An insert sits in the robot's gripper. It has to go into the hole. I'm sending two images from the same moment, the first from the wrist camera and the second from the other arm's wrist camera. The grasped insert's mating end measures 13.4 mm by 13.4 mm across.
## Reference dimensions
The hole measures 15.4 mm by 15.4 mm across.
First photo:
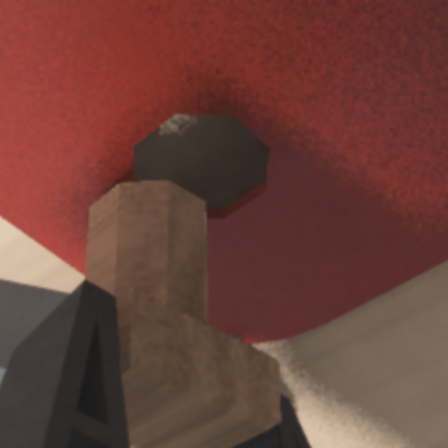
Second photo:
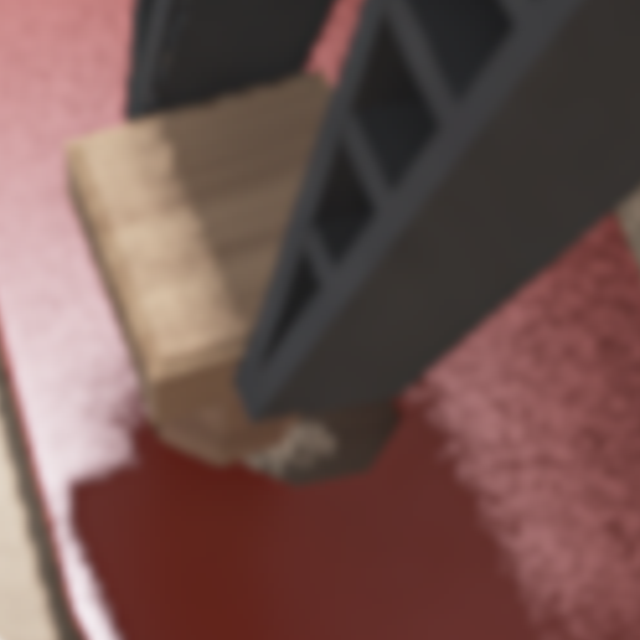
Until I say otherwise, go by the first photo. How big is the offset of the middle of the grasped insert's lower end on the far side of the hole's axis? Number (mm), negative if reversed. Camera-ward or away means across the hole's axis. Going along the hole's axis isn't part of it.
4
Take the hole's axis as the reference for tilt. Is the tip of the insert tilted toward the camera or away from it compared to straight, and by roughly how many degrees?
Toward the camera, 6.6°
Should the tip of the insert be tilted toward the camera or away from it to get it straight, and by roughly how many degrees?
Away from the camera, 6.6°
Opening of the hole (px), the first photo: (200, 169)
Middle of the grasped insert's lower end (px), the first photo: (148, 214)
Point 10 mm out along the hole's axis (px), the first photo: (197, 231)
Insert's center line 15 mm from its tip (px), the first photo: (145, 320)
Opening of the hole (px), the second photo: (306, 402)
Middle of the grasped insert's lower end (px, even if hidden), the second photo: (224, 389)
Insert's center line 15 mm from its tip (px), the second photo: (232, 305)
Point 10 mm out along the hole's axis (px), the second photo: (318, 336)
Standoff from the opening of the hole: 3 mm
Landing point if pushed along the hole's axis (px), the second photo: (221, 409)
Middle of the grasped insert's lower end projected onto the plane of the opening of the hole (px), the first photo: (150, 195)
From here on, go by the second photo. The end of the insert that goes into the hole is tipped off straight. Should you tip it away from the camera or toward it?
toward
